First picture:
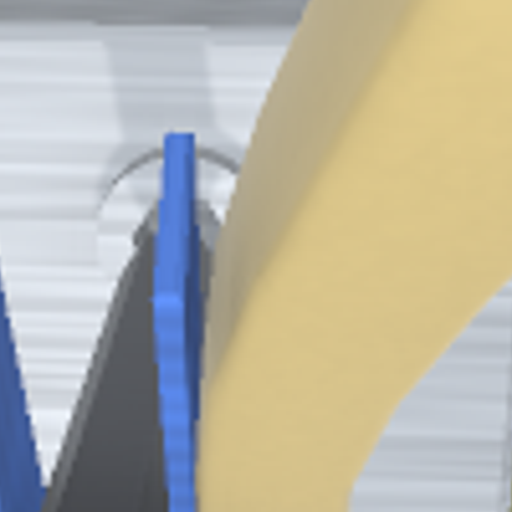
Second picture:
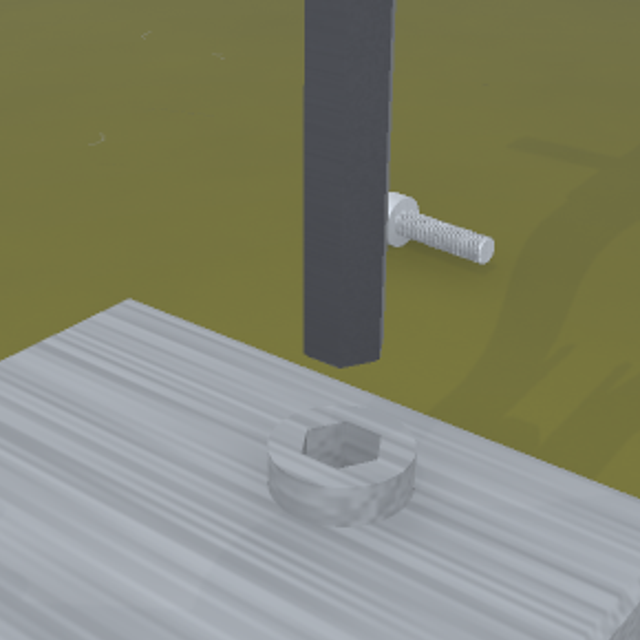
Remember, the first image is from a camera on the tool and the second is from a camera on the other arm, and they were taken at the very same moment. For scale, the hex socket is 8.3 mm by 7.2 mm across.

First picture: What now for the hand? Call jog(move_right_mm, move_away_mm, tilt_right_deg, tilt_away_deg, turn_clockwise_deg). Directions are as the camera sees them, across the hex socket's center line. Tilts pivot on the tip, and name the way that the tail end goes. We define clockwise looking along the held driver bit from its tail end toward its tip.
jog(0.0, 0.0, 0, 0, 0)
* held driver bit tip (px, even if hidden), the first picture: [172, 274]
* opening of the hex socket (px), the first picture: [181, 241]
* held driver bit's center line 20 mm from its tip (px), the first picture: [152, 356]
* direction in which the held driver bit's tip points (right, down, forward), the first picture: [0.07, -0.37, 0.93]
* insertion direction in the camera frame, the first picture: [0.07, -0.37, 0.93]
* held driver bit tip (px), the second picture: [343, 350]
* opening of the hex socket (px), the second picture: [341, 444]
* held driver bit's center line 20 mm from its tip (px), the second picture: [347, 140]
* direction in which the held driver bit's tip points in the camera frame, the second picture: [0.00, 0.89, 0.45]
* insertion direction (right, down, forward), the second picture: [0.00, 0.89, 0.45]
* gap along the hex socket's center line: 1.02 cm
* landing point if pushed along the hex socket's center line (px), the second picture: [341, 444]
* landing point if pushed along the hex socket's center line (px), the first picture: [181, 241]
